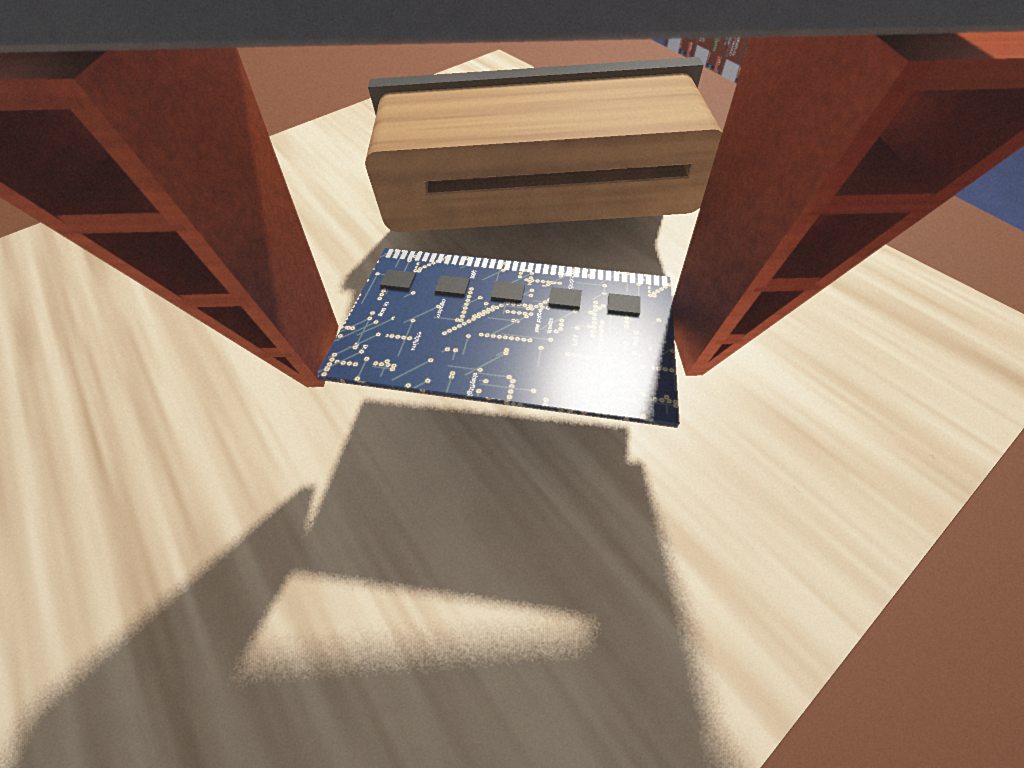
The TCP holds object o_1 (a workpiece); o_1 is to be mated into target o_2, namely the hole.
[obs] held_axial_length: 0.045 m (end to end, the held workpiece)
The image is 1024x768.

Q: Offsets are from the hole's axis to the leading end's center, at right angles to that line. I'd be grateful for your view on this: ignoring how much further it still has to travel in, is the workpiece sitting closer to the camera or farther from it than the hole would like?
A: farther
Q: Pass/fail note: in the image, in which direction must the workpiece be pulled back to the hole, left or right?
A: Right
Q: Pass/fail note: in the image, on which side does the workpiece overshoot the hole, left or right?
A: Left
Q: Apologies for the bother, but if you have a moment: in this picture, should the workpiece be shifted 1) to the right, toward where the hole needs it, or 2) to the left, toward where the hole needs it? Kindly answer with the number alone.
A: 1
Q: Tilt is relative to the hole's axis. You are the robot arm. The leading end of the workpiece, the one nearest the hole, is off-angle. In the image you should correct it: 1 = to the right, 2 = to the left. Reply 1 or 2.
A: 2
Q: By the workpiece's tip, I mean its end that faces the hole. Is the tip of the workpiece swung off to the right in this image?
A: Yes.
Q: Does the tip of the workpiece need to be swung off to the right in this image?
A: No.
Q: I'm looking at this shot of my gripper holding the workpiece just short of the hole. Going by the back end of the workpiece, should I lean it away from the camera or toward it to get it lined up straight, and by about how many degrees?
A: Away from the camera, 5.4°
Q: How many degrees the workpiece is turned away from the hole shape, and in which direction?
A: 1.8° clockwise
